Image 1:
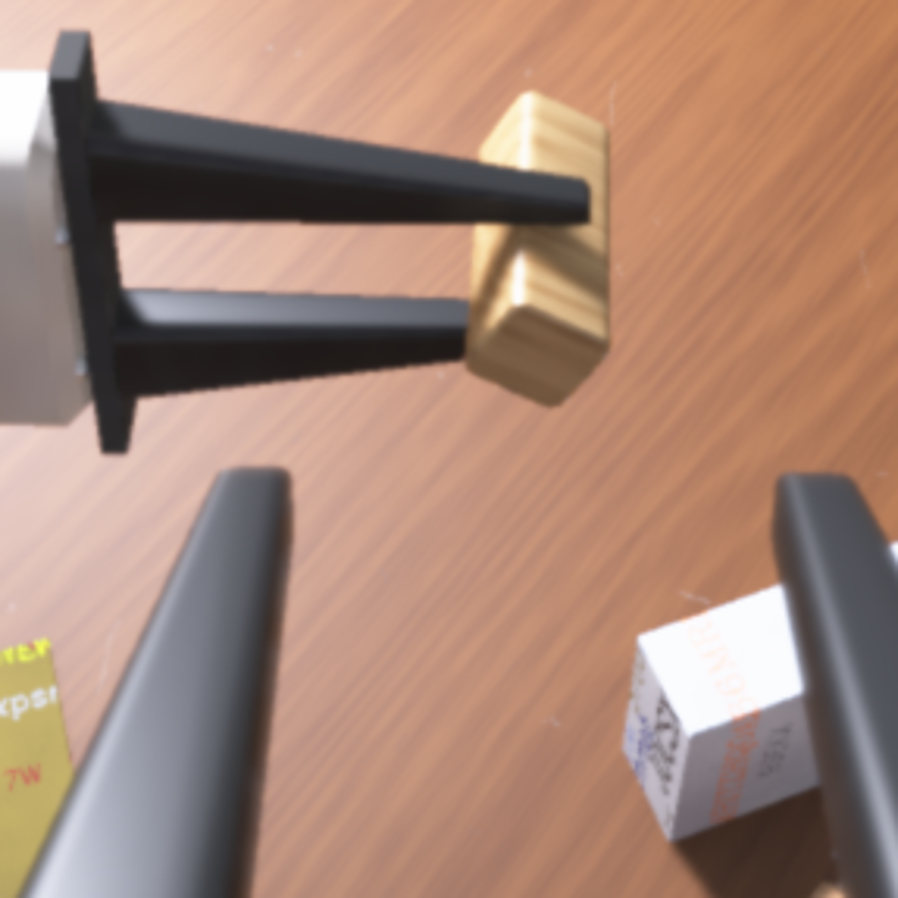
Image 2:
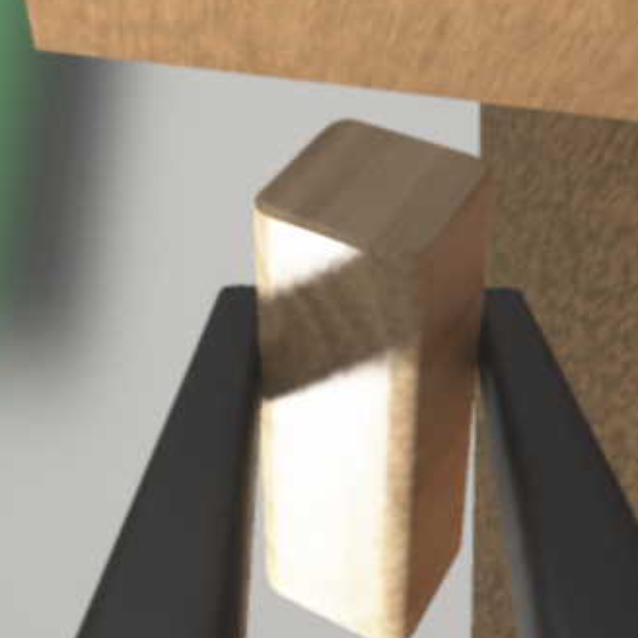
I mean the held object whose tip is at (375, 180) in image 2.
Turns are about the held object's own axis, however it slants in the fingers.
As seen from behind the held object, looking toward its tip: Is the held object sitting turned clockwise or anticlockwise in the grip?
Anticlockwise
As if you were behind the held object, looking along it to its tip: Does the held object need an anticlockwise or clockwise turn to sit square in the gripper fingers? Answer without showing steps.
Clockwise
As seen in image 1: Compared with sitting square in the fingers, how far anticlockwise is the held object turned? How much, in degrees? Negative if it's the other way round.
-29
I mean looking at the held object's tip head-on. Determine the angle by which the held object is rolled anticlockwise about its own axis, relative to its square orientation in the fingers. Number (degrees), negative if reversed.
-29
